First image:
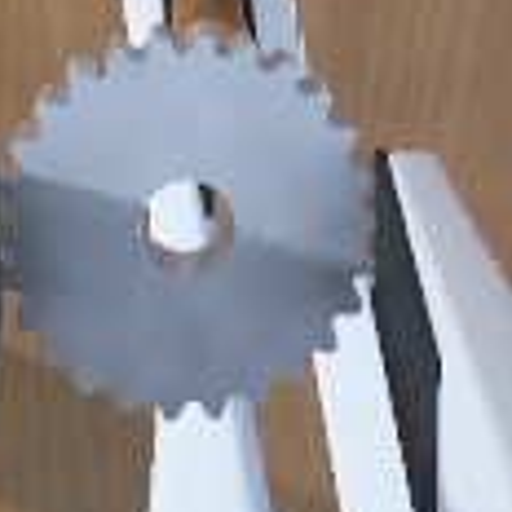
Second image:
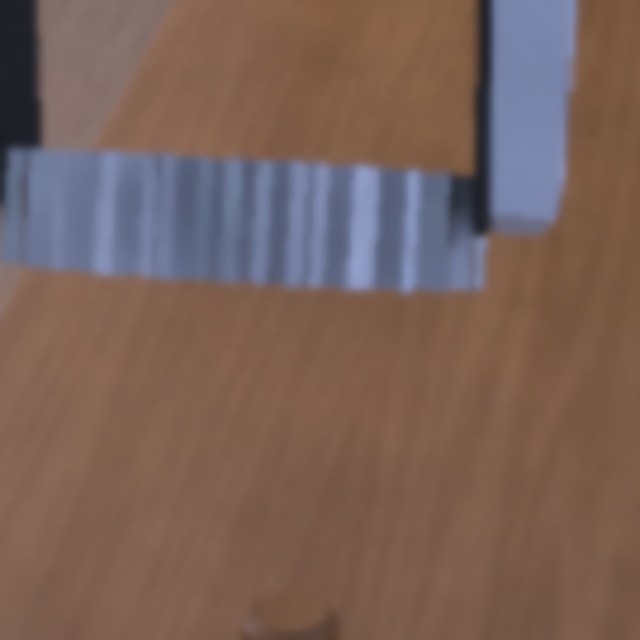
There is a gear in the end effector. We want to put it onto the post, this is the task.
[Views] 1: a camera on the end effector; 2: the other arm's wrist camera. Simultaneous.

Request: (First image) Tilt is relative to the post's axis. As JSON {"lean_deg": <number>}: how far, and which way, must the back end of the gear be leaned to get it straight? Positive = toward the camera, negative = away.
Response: {"lean_deg": -18}
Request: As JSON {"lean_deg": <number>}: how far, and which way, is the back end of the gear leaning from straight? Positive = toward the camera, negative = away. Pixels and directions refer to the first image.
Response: {"lean_deg": 18}
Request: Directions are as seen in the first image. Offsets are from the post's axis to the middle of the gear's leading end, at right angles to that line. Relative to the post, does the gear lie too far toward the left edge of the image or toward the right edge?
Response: It lies too far toward the left edge.
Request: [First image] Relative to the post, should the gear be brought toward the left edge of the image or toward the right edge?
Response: It should be brought toward the right edge.
